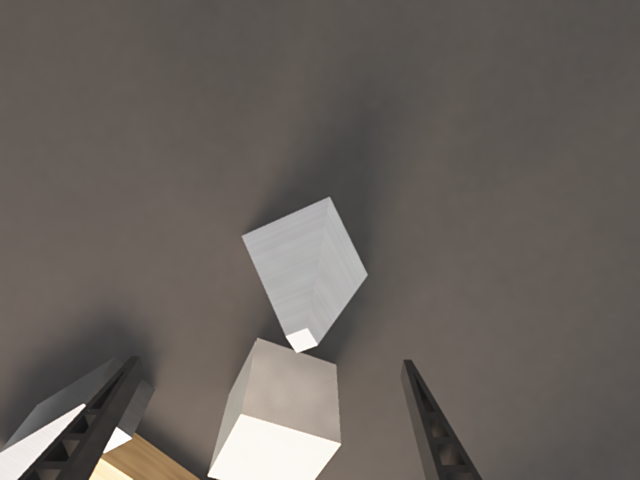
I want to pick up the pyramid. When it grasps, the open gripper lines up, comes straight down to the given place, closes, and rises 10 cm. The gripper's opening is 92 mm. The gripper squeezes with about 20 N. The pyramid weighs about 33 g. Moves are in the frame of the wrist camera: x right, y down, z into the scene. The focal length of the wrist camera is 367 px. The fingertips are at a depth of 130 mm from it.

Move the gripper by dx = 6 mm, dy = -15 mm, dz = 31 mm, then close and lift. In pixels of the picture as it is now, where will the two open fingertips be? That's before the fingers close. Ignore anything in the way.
[190, 307] and [399, 310]

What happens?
It slips out as the fingers close.

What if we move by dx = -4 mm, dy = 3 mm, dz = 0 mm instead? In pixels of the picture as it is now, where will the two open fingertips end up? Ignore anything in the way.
[130, 374] and [389, 377]

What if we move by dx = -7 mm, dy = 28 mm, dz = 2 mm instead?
[124, 442] and [380, 444]

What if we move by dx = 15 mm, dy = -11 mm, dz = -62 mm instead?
[61, 418] and [552, 423]
